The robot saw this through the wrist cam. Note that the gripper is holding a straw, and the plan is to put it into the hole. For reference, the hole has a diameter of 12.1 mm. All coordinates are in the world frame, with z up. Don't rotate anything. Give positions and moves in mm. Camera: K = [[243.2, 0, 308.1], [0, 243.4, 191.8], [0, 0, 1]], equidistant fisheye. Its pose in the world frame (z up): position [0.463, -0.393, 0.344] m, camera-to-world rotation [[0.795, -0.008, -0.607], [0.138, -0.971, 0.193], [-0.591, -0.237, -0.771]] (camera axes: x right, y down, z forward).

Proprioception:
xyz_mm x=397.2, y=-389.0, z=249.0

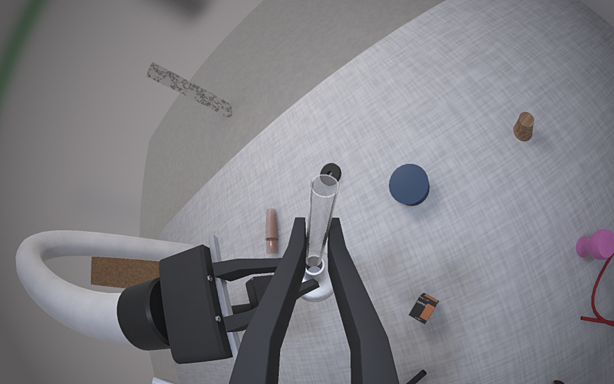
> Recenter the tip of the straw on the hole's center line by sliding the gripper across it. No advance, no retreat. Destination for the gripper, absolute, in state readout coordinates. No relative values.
x=396.0, y=-385.7, z=248.4

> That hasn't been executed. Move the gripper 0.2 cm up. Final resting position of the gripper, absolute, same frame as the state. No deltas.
x=397.2, y=-389.0, z=251.0
